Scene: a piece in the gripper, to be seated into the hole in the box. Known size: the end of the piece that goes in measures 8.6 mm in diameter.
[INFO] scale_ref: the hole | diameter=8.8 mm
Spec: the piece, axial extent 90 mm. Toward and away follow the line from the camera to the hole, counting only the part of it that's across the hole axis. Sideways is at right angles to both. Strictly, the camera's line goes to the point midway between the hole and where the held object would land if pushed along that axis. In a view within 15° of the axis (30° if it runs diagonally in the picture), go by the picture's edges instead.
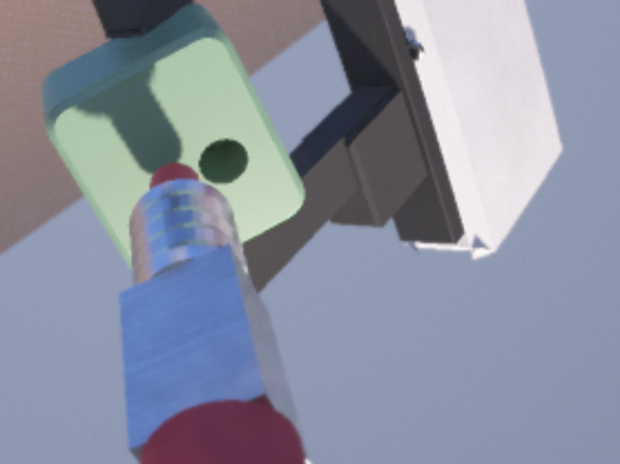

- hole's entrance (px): (223, 161)
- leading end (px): (174, 183)
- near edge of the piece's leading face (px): (165, 164)
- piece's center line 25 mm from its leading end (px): (188, 263)
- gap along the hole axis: 3.6 mm
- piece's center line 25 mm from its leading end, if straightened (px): (205, 258)
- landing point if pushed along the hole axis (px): (170, 174)
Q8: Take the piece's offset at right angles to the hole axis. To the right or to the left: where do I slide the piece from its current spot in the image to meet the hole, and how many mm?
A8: To the right, 9.2 mm
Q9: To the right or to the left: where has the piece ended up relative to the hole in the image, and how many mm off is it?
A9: To the left, 9.2 mm
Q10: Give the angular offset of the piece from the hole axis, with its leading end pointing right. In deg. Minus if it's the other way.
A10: 6
